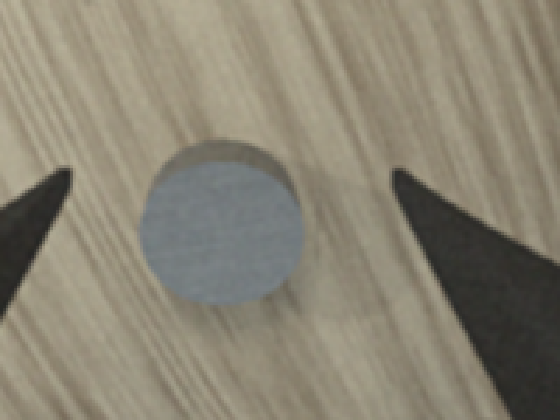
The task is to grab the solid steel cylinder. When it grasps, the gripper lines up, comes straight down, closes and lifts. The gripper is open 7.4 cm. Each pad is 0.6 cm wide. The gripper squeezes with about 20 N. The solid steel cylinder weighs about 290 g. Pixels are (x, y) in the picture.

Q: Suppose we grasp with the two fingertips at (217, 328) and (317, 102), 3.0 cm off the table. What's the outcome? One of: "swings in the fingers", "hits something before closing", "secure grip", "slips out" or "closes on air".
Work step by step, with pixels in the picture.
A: Way in: clear.
Between the pads: nothing. They close 0.9 cm short of it.
Answer: closes on air
